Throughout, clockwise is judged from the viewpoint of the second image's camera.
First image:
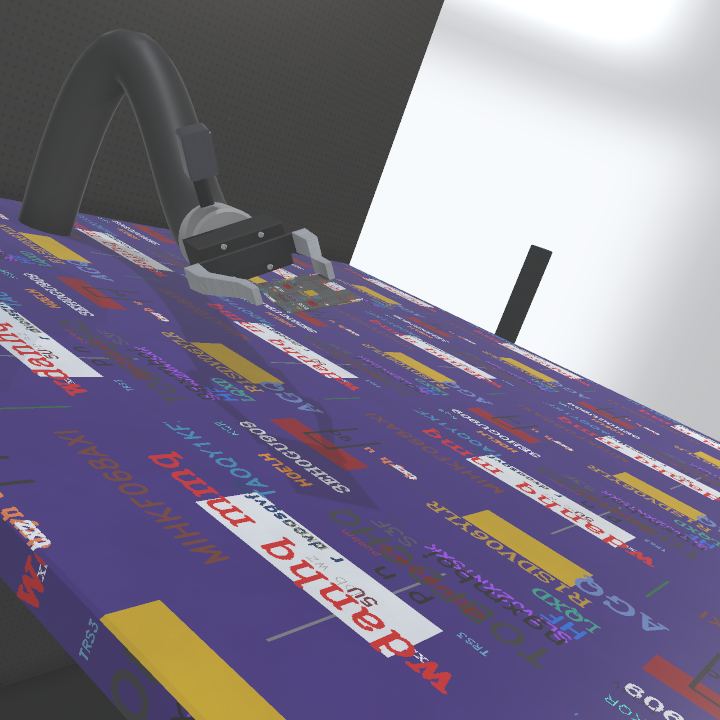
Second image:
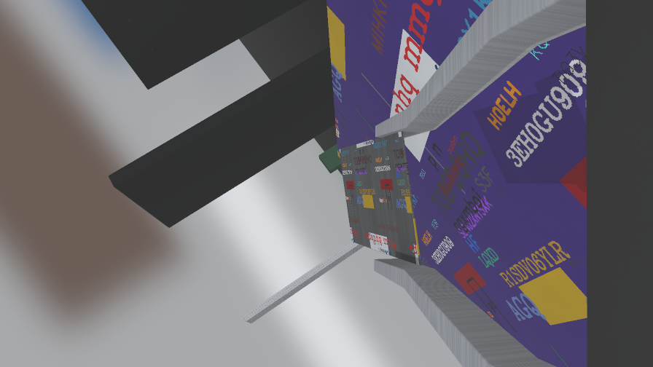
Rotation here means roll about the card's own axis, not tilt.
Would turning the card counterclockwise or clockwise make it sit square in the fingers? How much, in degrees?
clockwise, 9.5°

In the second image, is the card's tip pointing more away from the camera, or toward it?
away

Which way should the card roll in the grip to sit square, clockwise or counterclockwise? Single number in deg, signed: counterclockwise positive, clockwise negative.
-9.5
